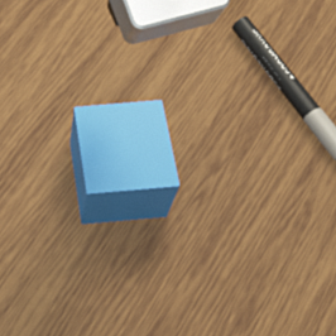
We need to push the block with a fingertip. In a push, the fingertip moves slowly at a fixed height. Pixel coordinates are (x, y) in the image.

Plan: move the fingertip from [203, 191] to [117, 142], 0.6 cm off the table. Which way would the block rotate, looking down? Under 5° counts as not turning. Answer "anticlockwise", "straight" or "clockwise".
anticlockwise

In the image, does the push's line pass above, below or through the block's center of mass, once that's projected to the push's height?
Above it

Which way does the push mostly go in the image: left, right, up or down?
left
